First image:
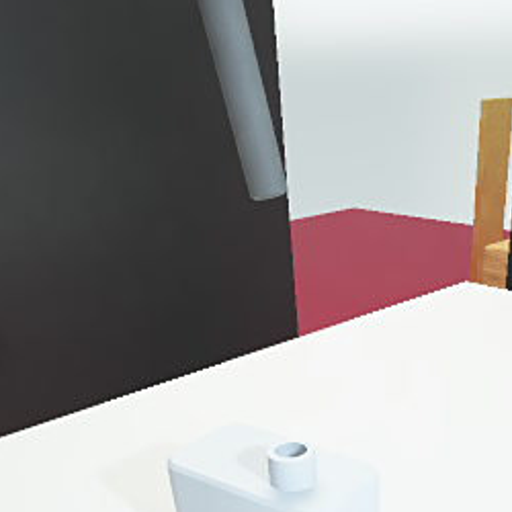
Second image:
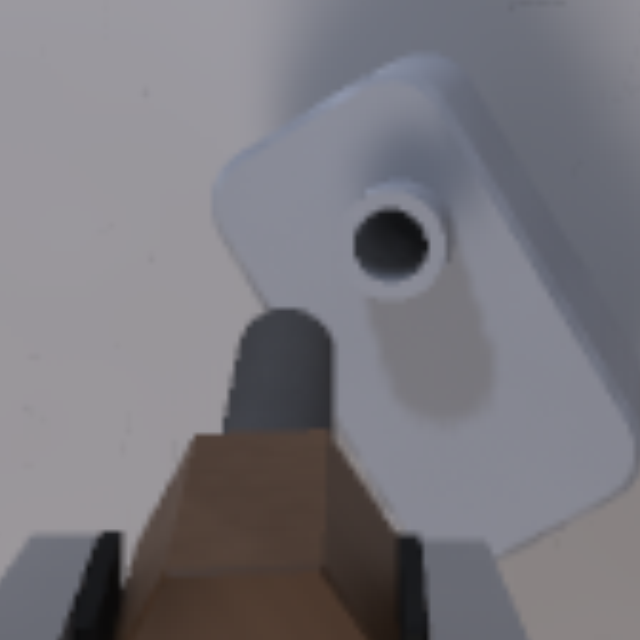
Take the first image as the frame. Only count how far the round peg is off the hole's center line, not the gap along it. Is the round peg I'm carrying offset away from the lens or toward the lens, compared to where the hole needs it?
It's offset toward the lens.

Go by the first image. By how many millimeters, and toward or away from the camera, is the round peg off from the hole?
2.0 mm toward the camera.

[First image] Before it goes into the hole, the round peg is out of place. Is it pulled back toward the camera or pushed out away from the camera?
Pulled back

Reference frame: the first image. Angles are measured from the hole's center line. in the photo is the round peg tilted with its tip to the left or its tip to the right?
right

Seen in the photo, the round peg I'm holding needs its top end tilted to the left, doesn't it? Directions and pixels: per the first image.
No
